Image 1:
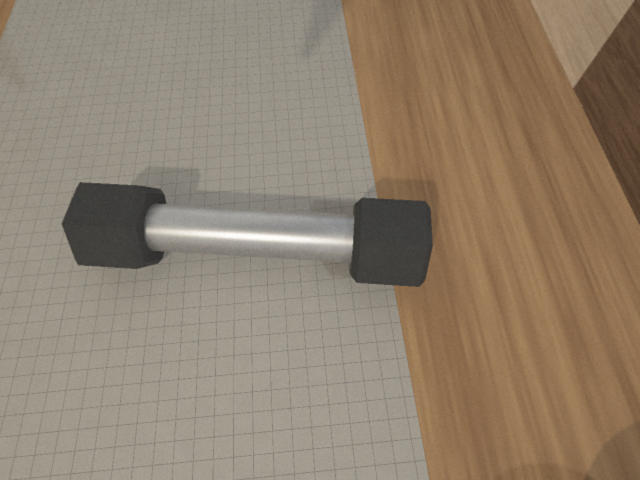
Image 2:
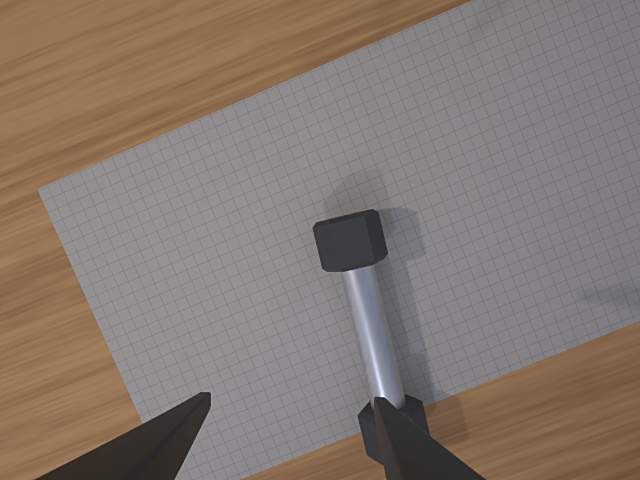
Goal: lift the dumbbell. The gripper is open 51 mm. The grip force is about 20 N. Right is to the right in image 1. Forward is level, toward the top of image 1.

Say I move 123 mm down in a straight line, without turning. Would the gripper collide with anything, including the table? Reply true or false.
false
